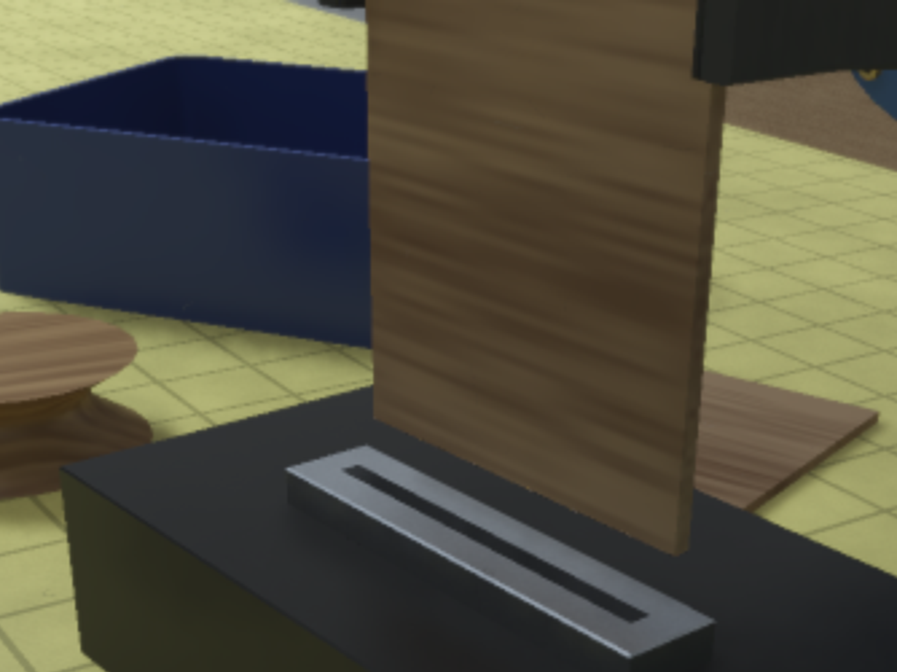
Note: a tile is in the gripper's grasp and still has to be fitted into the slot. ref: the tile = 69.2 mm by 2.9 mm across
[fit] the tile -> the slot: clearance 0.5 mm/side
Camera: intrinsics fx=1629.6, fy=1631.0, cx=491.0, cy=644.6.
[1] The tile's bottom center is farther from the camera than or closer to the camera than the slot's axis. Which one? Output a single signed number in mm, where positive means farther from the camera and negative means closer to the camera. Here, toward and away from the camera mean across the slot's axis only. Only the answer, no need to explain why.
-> 4
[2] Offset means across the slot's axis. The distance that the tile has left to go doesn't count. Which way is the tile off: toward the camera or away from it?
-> Away from the camera, 4 mm.
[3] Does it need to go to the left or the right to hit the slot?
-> left
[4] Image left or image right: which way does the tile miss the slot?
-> Image right
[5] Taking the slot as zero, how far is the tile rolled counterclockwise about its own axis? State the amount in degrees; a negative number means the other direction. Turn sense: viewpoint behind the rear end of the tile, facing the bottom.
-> 1
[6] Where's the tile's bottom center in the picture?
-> (517, 479)
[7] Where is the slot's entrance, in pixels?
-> (481, 536)
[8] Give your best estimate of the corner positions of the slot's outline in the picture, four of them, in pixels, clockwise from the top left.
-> (339, 470), (358, 464), (650, 615), (630, 623)
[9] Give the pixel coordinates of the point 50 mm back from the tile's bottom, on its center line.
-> (526, 152)
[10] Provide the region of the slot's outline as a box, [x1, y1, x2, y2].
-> [339, 464, 650, 623]
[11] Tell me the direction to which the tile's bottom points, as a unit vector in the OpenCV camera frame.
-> [-0.02, 0.87, 0.49]
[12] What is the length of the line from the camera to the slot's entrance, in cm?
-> 25.5 cm
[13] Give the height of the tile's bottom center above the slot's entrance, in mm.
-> 8 mm
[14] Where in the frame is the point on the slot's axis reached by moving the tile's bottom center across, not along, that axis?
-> (482, 489)
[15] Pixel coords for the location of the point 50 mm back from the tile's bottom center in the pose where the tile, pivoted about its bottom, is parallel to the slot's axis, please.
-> (526, 152)
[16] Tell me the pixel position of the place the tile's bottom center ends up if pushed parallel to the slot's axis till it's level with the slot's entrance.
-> (516, 525)
